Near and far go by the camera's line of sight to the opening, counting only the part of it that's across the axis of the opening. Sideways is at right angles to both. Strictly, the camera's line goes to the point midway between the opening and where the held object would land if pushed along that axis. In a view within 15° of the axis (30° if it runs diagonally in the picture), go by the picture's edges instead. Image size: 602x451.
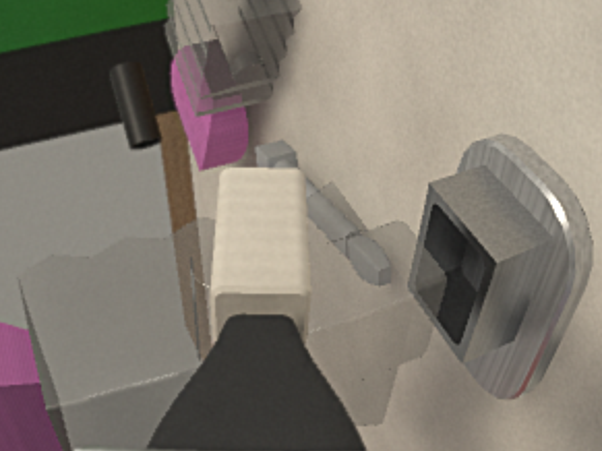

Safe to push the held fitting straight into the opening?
Yes. It's lined up and straight, so guide it straight in.
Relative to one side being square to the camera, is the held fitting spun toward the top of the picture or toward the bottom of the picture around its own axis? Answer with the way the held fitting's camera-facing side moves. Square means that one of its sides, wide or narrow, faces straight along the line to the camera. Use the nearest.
up
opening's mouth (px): (447, 276)
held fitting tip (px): (415, 288)
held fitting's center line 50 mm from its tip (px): (73, 394)
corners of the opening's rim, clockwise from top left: (433, 198), (487, 262), (458, 349), (413, 287)
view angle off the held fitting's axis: 64°
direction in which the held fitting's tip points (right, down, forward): [0.94, -0.21, 0.25]
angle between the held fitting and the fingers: 67°
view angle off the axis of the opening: 62°
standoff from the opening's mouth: 5.6 mm
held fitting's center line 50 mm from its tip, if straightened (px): (73, 394)
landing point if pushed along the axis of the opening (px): (447, 276)
